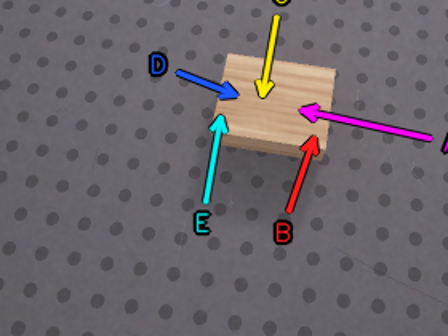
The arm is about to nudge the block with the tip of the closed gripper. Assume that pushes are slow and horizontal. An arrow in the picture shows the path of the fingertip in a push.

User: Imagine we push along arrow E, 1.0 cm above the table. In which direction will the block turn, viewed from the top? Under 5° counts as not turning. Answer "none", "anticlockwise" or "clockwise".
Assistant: clockwise
